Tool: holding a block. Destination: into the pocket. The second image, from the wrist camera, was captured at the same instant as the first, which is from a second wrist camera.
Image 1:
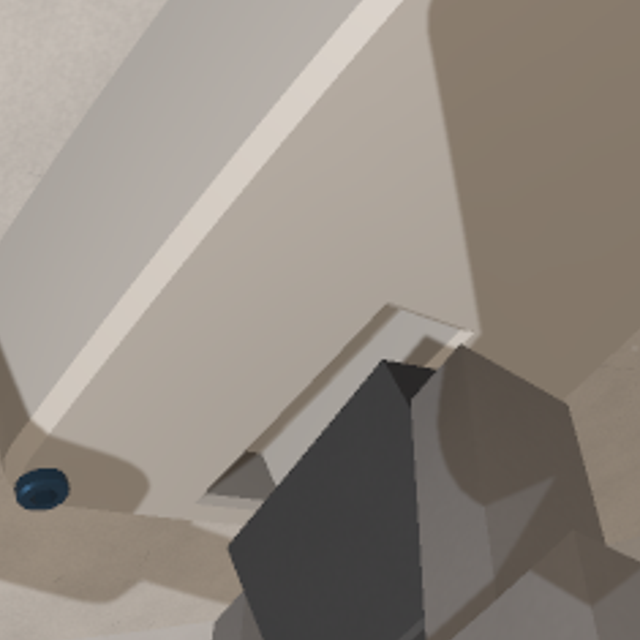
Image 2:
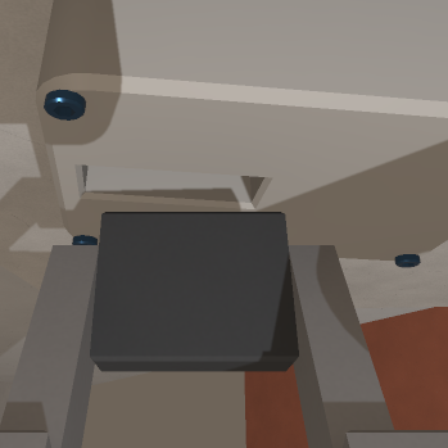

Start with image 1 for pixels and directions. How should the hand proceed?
Tilt the block's back end 2.3° away from the viewer, pivoting on its leading end. Roll it 6.1° clockwise, as seen from its back end. Move the block 1.9 mm to the right and 9.4 mm away from the viewer. Then push it straight in.
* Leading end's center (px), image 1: (333, 460)
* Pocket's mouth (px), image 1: (331, 421)
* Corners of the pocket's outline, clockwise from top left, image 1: (387, 310), (464, 336), (286, 509), (204, 499)
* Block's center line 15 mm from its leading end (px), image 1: (386, 569)
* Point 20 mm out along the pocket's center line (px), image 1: (396, 551)
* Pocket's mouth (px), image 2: (171, 188)
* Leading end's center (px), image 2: (193, 222)
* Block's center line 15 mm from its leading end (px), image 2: (193, 302)
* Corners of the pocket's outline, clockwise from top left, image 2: (80, 167), (266, 179), (251, 207), (84, 196)
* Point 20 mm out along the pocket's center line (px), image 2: (167, 284)
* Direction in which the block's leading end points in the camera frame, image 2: [0.00, -0.85, 0.53]
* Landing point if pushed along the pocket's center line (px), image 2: (194, 171)
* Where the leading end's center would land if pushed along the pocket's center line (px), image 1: (299, 391)
